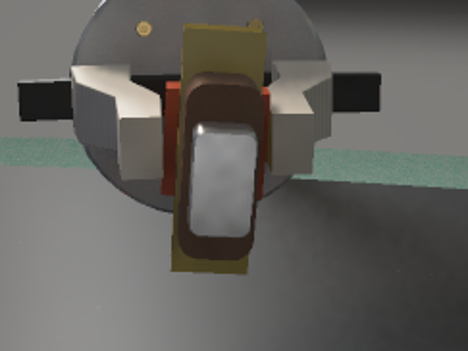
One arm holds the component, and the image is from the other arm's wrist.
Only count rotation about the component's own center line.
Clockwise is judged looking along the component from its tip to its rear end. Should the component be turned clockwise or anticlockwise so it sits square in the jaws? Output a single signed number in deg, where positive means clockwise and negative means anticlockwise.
-4
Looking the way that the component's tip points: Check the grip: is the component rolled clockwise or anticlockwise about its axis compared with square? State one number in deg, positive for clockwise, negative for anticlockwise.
-4
